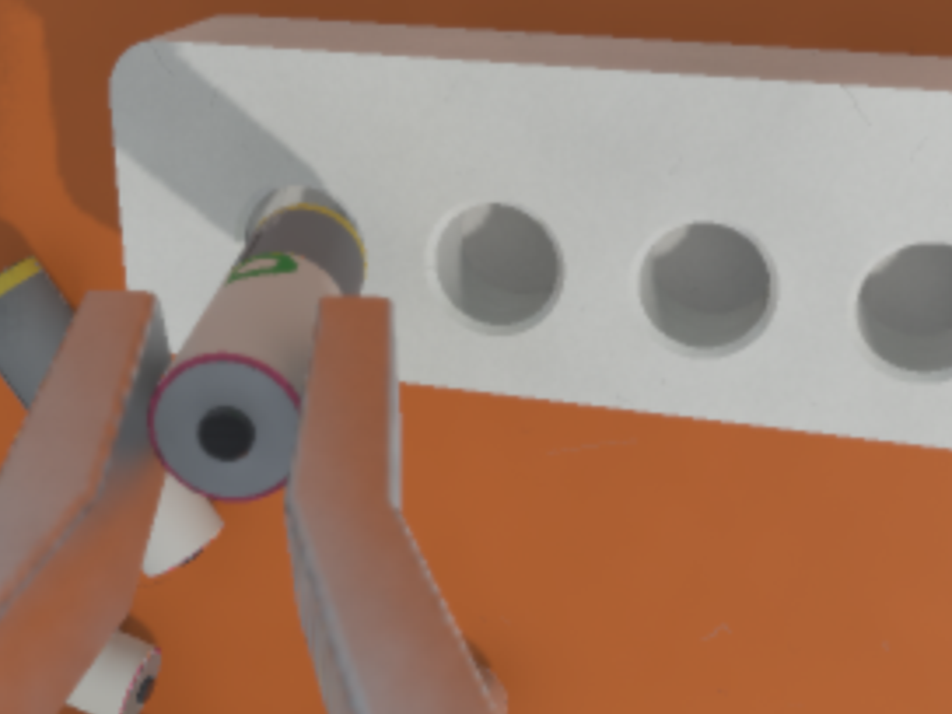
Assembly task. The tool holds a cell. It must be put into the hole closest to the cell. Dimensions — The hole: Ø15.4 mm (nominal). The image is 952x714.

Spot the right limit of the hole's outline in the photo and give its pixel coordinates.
(357, 253)
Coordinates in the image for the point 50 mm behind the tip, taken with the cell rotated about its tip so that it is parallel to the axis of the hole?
(107, 427)
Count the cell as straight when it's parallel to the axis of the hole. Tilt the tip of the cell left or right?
Right
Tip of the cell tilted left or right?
Left
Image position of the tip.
(307, 261)
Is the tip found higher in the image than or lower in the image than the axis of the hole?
higher
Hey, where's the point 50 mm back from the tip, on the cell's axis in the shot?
(227, 431)
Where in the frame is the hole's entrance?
(299, 248)
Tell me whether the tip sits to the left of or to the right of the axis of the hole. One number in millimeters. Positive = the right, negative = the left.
4.4
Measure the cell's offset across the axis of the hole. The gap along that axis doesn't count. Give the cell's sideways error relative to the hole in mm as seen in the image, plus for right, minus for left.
+4.4 mm
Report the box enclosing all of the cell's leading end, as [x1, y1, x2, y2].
[247, 203, 366, 318]
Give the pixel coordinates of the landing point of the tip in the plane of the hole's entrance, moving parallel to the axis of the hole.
(331, 241)
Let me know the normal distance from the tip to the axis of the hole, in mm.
4.5 mm
